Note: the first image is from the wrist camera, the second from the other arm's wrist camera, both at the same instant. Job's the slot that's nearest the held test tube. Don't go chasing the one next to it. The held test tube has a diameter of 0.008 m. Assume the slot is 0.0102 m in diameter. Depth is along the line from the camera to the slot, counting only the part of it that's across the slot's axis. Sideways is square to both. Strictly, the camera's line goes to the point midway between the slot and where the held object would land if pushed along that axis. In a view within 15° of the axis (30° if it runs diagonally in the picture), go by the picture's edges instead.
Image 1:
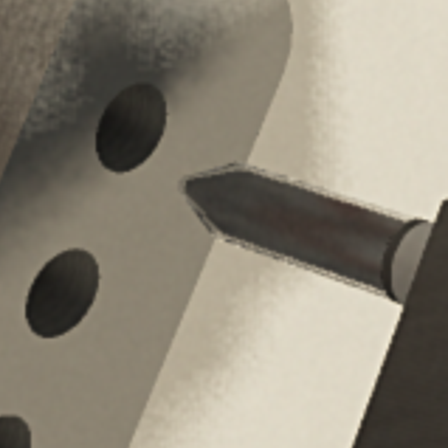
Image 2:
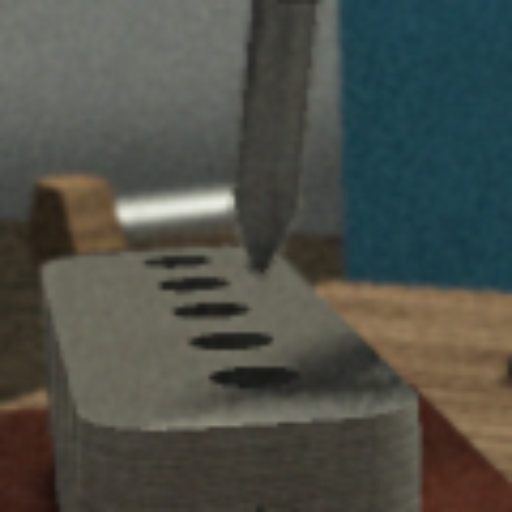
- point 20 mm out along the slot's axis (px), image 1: (265, 194)
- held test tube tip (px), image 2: (258, 276)
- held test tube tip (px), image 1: (185, 185)
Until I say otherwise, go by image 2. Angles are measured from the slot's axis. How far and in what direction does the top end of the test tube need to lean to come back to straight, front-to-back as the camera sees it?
6° away from the camera
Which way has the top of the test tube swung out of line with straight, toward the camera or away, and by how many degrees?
Toward the camera, 6°
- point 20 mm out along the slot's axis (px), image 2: (248, 200)
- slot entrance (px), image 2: (255, 376)
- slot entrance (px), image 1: (131, 128)
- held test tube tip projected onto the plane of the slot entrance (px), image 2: (262, 370)
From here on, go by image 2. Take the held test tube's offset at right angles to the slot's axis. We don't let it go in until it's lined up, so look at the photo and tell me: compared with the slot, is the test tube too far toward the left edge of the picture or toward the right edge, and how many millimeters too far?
Toward the right edge, 1 mm
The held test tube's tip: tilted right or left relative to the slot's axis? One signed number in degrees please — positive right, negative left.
-7
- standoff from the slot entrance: 11 mm
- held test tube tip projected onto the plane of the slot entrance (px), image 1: (114, 149)
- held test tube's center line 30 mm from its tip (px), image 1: (398, 257)
